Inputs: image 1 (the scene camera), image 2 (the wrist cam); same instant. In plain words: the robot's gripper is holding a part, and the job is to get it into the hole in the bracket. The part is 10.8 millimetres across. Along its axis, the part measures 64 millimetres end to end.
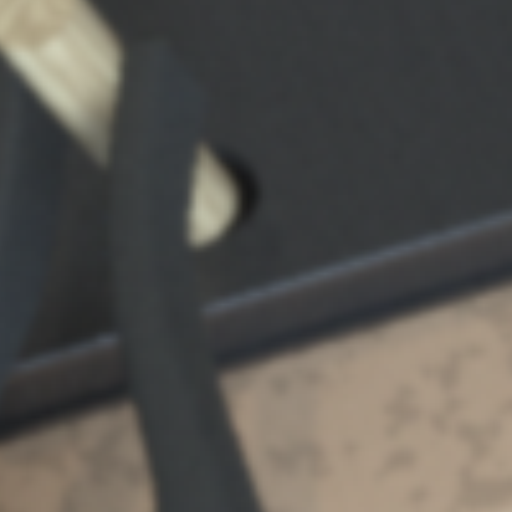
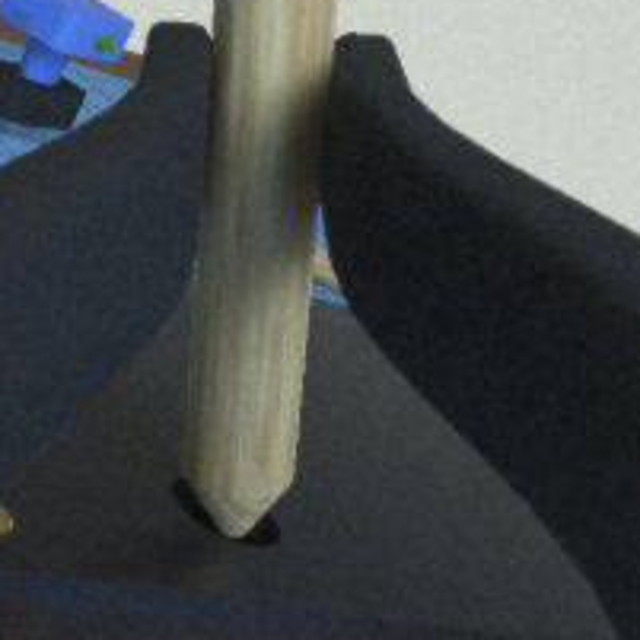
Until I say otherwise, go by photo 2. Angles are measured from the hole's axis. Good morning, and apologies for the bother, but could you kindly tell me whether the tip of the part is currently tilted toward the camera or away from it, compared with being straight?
Away
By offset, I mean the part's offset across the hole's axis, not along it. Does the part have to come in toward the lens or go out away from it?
out
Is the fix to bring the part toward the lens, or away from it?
Away from the lens, 4.7 mm.
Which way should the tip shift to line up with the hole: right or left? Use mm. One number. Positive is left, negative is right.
1.4
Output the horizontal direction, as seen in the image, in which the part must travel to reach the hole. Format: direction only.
left
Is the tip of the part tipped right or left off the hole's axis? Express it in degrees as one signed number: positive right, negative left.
19
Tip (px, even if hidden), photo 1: (208, 223)
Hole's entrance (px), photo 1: (210, 189)
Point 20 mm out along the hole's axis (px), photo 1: (220, 115)
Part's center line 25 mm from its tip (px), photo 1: (142, 143)
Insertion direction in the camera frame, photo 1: [0.03, 0.54, 0.84]
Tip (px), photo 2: (233, 528)
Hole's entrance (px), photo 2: (226, 510)
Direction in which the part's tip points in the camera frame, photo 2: [-0.06, 0.94, 0.34]
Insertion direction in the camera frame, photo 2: [-0.42, 0.88, 0.24]
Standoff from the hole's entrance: 0.7 mm
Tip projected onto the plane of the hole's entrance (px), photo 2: (230, 534)
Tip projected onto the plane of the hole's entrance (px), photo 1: (208, 225)
